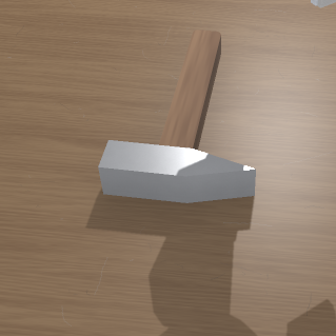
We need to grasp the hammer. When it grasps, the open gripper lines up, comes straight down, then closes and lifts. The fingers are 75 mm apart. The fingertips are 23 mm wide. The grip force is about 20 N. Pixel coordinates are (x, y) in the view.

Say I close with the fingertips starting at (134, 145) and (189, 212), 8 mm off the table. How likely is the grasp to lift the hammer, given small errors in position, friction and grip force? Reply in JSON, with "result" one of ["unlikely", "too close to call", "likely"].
{"result": "likely"}
